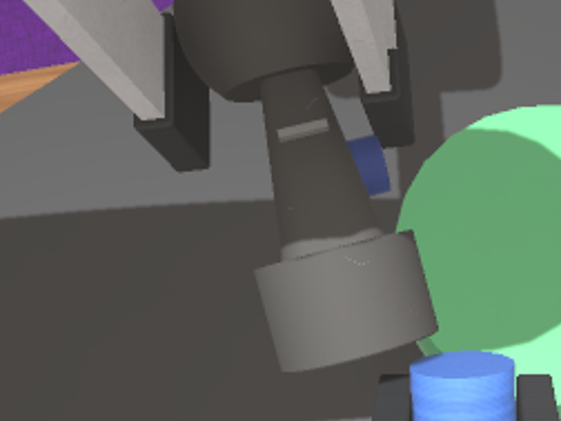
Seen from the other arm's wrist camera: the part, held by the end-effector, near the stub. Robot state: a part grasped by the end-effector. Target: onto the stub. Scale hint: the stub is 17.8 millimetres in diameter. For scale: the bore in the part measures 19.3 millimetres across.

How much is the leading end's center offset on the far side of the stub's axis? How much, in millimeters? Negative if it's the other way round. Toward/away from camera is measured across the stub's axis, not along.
-0.4
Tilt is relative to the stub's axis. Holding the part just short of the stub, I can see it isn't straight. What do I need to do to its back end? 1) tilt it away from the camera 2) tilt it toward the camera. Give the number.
2
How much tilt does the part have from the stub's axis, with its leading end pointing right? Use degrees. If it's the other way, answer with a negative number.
12
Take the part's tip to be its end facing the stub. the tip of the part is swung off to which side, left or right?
right
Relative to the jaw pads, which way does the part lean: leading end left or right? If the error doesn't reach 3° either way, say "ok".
right
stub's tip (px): [462, 364]
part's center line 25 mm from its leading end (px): [322, 205]
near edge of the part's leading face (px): [354, 360]
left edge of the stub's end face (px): [409, 366]
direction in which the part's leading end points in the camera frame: [0.25, 0.97, 0.06]
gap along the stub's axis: 3.4 mm
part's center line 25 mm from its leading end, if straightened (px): [352, 201]
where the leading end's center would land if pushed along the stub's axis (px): [362, 370]
